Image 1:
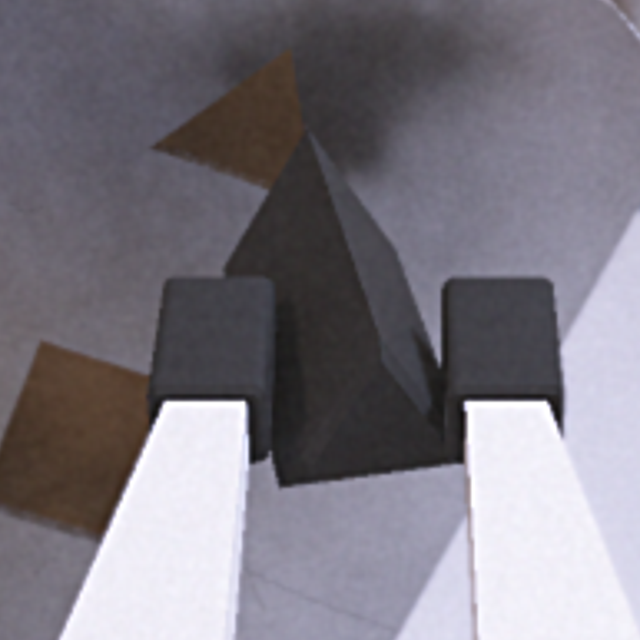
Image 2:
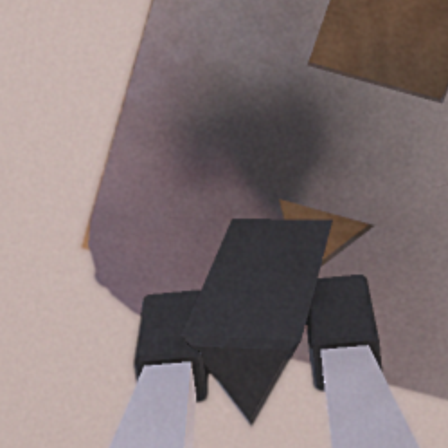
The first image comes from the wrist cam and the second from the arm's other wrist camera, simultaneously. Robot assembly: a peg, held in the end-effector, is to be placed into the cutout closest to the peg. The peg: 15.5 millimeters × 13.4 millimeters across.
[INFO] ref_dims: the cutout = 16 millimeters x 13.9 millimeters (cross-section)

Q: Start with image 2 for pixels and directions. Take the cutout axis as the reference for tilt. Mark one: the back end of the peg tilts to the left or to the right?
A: left

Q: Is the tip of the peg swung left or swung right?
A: It's swung right.

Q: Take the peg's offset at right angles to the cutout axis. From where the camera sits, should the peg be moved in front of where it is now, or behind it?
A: behind

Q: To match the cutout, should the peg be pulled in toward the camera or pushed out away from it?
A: Pushed out

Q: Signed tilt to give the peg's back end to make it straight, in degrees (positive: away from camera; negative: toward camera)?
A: +3°

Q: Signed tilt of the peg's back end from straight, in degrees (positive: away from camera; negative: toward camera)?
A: -3°

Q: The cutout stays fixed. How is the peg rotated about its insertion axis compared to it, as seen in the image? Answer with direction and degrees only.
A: counterclockwise 23 degrees

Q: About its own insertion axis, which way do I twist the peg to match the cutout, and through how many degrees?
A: Clockwise, through 23 degrees.

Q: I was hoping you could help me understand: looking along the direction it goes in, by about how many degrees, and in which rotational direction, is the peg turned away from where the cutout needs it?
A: 23° counterclockwise

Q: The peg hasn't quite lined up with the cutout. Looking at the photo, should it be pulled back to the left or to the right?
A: It should be pulled back to the right.

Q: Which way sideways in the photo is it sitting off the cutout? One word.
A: left

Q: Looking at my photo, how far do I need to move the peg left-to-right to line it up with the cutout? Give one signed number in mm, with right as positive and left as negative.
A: +5 mm
